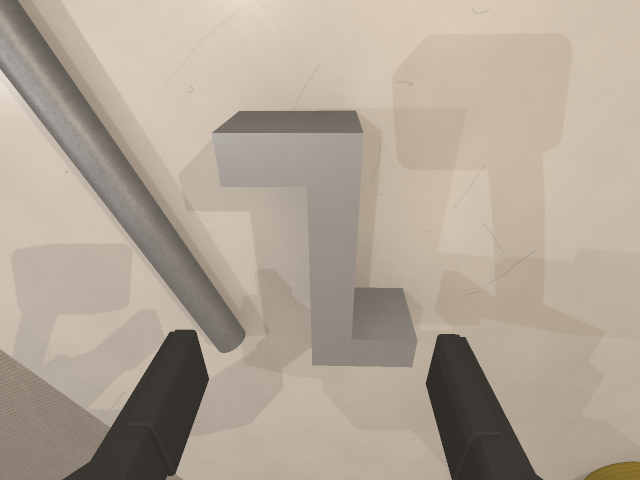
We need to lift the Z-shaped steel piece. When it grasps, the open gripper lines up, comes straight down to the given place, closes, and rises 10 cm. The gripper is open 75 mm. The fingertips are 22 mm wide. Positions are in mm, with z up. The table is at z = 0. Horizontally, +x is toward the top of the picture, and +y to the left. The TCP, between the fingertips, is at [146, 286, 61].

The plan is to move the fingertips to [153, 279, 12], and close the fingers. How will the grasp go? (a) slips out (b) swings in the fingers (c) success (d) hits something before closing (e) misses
c

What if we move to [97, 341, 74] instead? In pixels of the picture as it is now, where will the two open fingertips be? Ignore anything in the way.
[71, 468] and [268, 474]

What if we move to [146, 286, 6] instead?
[241, 261] and [400, 263]

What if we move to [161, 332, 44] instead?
[82, 285] and [292, 287]

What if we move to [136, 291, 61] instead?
[194, 375] and [410, 380]
